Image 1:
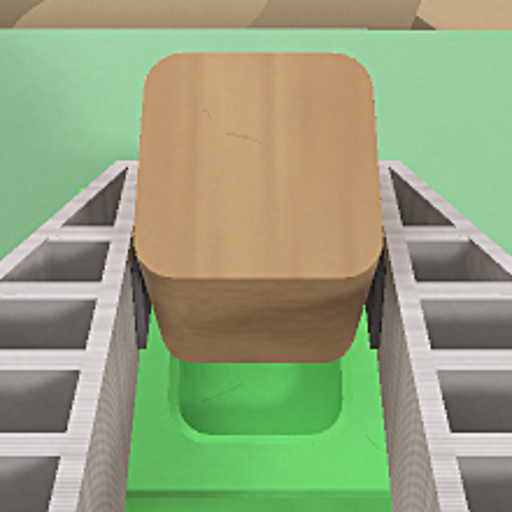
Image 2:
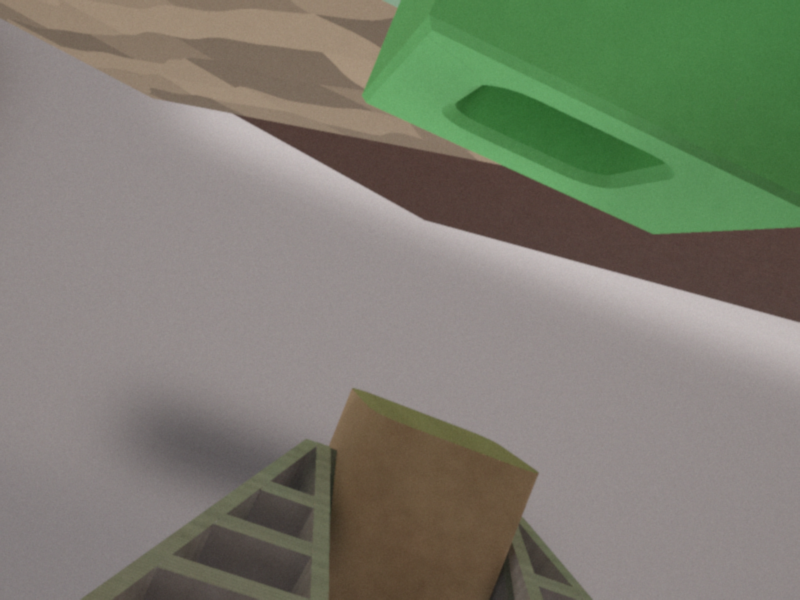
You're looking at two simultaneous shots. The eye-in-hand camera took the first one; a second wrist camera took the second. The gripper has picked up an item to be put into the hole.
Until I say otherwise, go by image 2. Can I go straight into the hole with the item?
Yes. It's lined up and straight, so push it straight in.
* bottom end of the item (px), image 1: (258, 264)
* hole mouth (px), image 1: (260, 345)
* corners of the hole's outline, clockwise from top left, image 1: (183, 264), (337, 264), (345, 433), (175, 433)
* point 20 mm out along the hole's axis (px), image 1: (261, 306)
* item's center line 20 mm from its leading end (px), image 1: (258, 201)
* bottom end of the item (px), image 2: (440, 427)
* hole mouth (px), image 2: (550, 142)
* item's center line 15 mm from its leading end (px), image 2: (395, 540)
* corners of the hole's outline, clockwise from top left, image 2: (443, 117), (495, 84), (678, 171), (593, 187)
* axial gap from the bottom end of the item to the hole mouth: 38 mm
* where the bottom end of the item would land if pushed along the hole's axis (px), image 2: (554, 143)
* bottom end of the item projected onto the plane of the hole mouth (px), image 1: (257, 346)
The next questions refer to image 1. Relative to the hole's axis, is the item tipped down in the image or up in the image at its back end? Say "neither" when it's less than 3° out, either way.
neither
